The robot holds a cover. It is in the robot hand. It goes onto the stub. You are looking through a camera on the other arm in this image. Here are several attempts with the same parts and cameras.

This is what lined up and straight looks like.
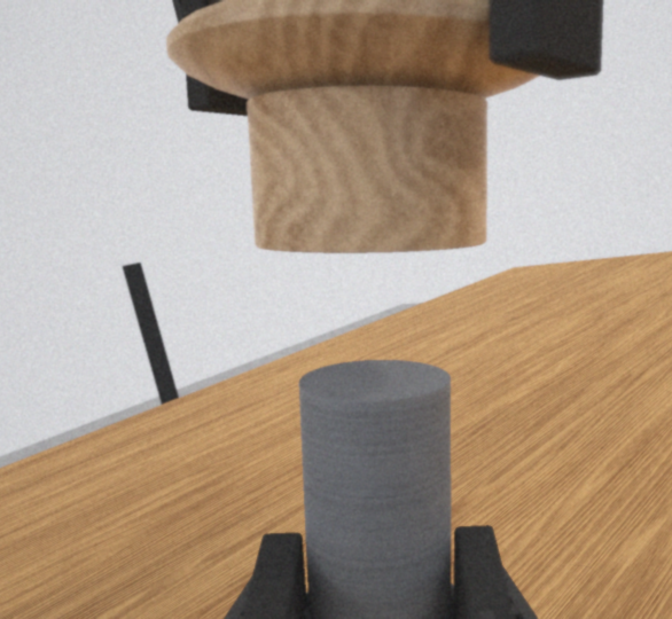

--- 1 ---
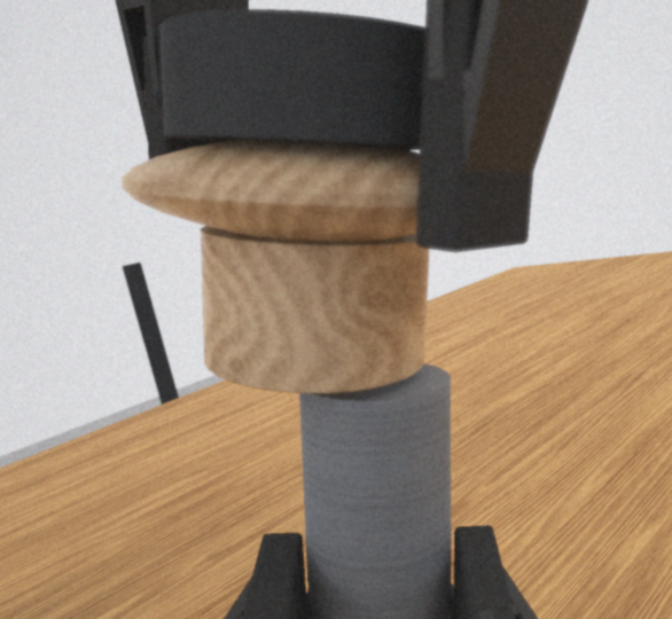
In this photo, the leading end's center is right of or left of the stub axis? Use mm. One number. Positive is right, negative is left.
-9.6

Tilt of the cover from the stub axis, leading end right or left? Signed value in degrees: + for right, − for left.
-2.9

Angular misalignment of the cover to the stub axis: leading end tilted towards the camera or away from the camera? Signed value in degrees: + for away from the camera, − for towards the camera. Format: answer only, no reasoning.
3.0

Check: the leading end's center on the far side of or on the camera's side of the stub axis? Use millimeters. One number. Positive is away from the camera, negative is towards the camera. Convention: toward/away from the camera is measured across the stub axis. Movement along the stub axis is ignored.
4.0
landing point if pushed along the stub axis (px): (317, 374)

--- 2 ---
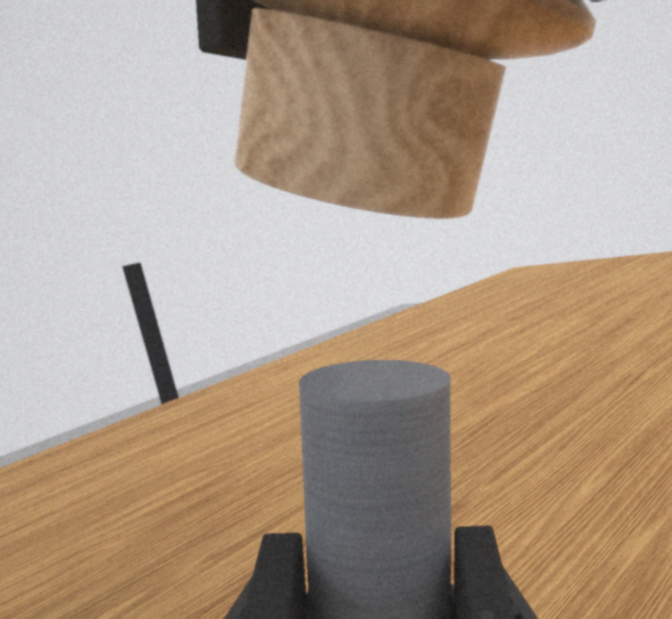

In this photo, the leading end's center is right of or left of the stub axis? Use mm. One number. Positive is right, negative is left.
-2.3

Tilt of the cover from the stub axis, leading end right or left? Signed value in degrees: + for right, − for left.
-11.8

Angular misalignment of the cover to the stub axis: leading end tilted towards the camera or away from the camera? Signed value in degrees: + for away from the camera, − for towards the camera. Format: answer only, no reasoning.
10.0

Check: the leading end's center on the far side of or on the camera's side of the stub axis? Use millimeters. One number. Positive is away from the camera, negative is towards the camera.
-2.2
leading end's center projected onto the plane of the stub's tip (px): (361, 382)

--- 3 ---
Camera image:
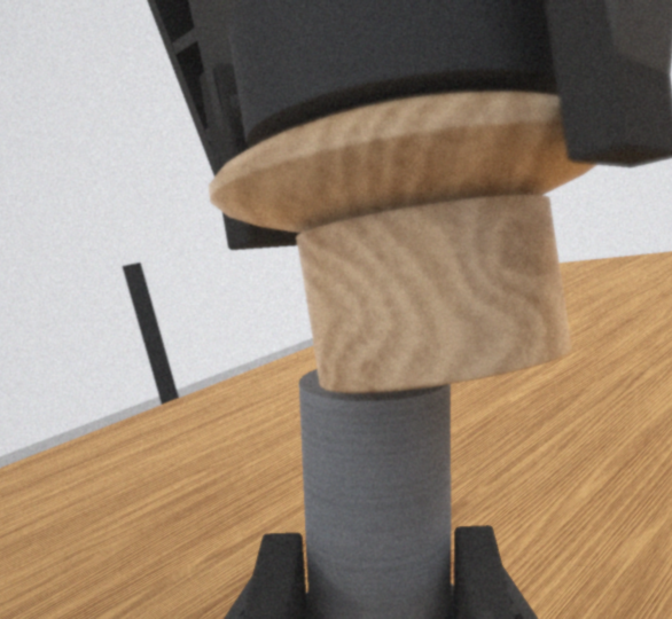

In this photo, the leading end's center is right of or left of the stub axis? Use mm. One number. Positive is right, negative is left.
10.8

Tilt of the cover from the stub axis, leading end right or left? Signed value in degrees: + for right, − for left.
7.9

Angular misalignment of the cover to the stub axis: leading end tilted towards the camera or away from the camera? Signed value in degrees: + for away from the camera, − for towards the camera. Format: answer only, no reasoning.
-7.8

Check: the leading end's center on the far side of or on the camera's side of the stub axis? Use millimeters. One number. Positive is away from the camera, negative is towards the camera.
-12.5
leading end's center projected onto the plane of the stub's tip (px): (445, 400)

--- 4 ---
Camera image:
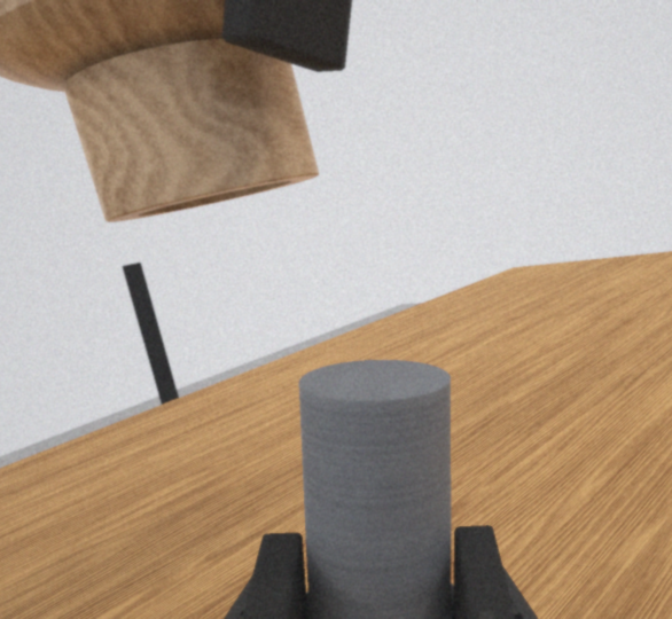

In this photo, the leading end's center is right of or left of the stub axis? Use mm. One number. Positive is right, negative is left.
-25.0

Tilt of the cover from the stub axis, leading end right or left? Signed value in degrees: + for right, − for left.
12.1

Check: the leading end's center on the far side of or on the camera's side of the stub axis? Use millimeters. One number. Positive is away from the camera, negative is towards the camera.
15.4
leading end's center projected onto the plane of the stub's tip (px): (227, 364)

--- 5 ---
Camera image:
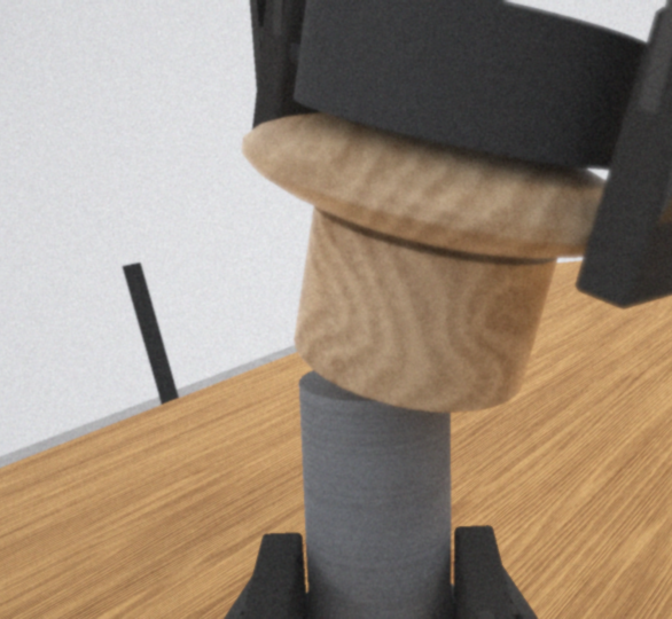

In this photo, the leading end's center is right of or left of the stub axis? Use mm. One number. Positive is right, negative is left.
5.6

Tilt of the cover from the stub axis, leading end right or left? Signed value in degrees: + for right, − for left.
-11.6

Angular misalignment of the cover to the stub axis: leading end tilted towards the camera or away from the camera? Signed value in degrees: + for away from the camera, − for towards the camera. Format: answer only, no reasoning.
10.5

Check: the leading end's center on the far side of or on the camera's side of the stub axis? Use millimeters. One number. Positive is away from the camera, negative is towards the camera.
-4.2
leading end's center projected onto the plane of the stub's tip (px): (410, 384)

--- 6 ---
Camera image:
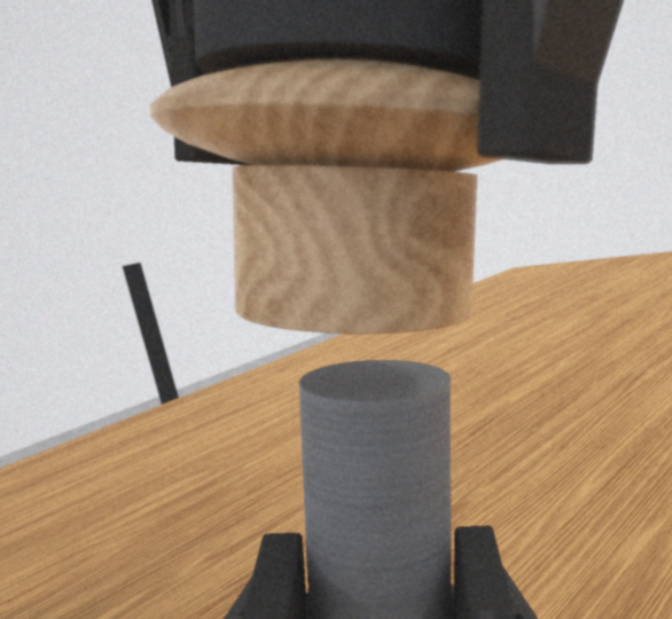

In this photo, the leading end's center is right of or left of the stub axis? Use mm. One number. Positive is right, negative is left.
-2.9

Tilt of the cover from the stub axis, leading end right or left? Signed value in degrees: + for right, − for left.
-2.3

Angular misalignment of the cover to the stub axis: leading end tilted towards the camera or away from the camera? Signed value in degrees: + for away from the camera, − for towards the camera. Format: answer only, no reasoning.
0.2

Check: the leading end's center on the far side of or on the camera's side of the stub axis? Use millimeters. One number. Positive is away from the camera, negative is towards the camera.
-3.5
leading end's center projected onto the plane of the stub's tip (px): (357, 384)

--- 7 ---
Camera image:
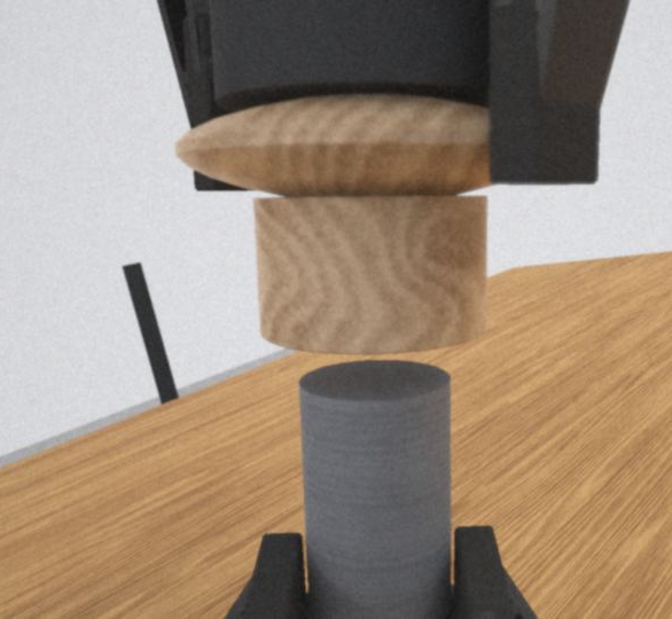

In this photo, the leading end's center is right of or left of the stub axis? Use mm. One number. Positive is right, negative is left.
0.1

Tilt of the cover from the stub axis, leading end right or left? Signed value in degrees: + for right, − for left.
-0.1

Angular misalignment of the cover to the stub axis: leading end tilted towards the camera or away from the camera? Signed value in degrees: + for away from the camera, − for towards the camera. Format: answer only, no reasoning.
0.0

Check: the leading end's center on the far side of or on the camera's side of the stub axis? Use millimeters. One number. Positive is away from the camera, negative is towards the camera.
0.1
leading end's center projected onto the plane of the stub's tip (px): (375, 377)
